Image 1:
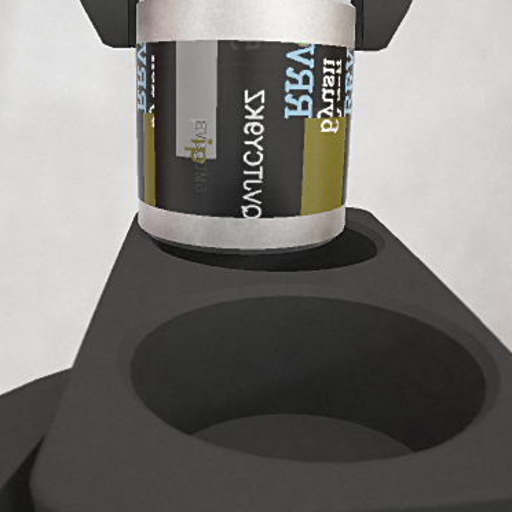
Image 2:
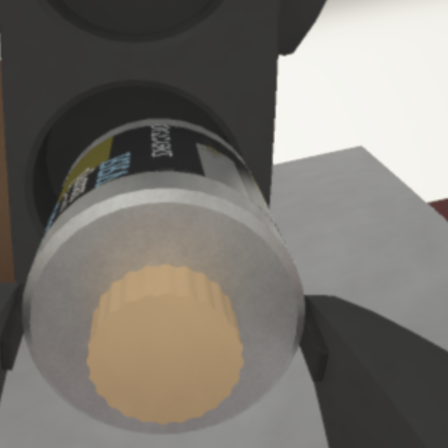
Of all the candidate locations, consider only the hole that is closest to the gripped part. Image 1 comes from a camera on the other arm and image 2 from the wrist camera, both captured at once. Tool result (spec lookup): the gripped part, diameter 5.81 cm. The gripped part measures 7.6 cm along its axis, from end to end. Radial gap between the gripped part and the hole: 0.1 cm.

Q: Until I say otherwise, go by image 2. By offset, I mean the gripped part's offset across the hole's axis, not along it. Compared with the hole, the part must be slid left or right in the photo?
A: Left
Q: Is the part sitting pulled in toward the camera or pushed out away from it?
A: Pushed out away from the camera, 8 mm.
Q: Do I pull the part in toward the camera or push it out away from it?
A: Pull it in toward the camera, 8 mm.
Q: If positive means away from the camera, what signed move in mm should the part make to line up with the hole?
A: -8 mm
